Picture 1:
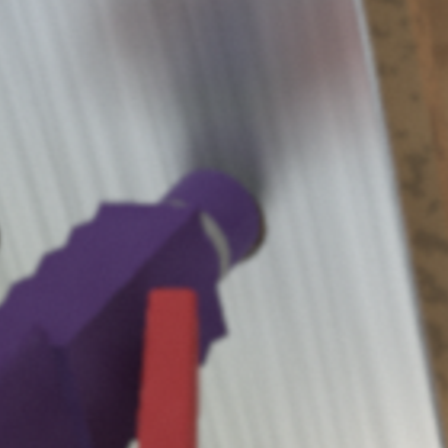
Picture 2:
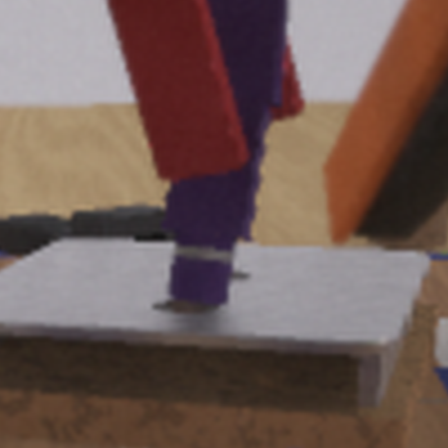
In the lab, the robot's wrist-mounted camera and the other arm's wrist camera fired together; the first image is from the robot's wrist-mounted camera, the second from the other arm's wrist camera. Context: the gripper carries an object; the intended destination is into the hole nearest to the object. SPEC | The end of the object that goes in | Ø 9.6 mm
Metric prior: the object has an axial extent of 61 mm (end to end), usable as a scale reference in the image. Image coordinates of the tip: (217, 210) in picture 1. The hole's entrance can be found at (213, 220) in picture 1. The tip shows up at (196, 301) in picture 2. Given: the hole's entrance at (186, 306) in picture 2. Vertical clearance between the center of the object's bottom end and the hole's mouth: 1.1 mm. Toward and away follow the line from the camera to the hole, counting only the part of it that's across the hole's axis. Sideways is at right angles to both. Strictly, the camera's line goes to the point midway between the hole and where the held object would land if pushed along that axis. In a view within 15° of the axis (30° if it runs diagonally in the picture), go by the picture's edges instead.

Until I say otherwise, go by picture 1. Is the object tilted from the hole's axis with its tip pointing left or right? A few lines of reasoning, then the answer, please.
Tip at (217, 210)
30 mm back along its center line: (48, 392)
If it were straight, that would be at (115, 425)
The difference has a component of 75.6 px left
At about 12.4 px/mm, that's 75.6 / 12.4 = 6.1 mm
Its tail end leans asin(6.1 / 30) = 12° that way, so its tip points right
So: Right
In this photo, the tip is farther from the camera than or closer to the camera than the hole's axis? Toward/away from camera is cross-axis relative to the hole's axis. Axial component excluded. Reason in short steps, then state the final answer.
Picture 1: tip at (217, 210), hole at (213, 220)
Picture 2: tip at (196, 301), hole at (186, 306)
Let g be the gap along the axis, d the offset away from picture 1's camera, and s the offset to the right in picture 1
s ≈ -0.1 mm
In picture 1 it looks -1.0 mm out along the axis: 0.63 g + 0.78 d = -1.0
In picture 2 it looks 0.8 mm out along the axis: 0.98 g + 0.13 d - 0.14 s = 0.8
Solving: g = 1.1 mm, d = -2.2 mm
So: Closer
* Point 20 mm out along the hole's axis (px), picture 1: (151, 353)
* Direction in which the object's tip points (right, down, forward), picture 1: [0.43, -0.33, 0.84]
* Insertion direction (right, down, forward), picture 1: [0.25, -0.41, 0.88]
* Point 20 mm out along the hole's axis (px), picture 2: (189, 182)
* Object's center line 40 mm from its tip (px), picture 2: (235, 49)
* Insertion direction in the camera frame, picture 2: [0.02, 0.97, 0.25]
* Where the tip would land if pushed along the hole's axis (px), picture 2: (196, 308)
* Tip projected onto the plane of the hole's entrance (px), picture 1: (220, 204)
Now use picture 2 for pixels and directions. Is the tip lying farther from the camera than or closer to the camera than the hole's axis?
Closer
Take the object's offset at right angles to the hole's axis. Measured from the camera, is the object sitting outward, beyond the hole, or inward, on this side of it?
Inward
